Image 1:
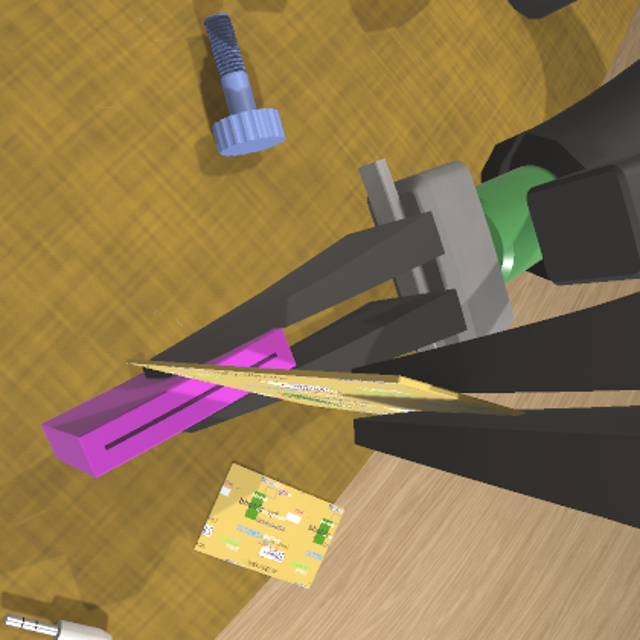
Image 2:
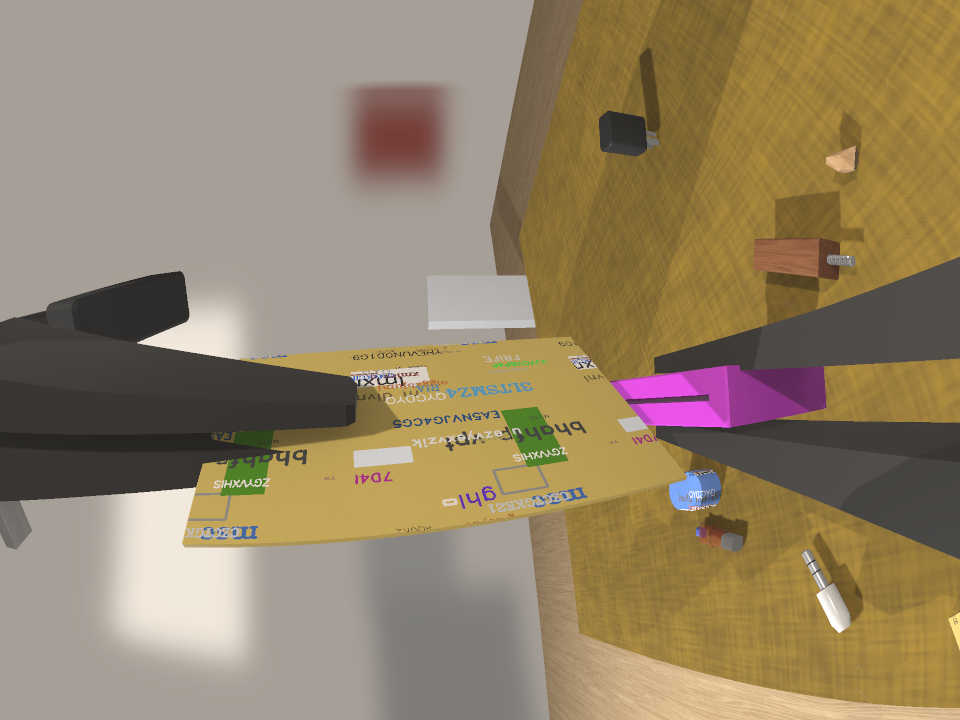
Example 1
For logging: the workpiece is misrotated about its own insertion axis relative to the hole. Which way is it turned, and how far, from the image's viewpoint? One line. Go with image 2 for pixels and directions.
clockwise 37 degrees

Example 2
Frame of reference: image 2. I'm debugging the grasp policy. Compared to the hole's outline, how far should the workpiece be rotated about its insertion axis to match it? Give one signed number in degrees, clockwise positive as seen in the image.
-37°

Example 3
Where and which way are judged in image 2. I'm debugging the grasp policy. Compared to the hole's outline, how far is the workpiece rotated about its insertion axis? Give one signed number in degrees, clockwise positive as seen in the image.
37°

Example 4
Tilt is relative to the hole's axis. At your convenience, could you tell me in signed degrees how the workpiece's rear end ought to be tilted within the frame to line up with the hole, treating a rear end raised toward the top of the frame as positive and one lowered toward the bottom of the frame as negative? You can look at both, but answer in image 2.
+2°

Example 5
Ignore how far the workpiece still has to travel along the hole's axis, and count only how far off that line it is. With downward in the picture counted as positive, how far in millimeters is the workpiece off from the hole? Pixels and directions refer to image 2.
-1.7 mm

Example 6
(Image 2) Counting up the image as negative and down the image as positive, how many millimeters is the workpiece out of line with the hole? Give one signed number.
-1.7 mm

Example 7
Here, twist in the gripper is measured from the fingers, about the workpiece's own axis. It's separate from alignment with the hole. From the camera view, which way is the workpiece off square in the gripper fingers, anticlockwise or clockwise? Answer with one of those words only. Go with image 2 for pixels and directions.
clockwise

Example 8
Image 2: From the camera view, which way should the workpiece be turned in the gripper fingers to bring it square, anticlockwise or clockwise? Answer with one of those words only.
anticlockwise

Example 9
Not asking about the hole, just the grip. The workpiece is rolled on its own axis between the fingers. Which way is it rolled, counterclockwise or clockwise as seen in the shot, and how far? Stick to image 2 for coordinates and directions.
Clockwise, 15°

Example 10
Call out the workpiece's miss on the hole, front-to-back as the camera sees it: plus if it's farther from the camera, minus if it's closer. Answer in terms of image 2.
-5.4 mm

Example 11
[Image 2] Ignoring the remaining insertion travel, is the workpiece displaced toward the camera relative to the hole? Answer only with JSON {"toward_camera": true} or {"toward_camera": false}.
{"toward_camera": true}

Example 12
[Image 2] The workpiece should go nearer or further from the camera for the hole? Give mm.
Further, 5.4 mm.
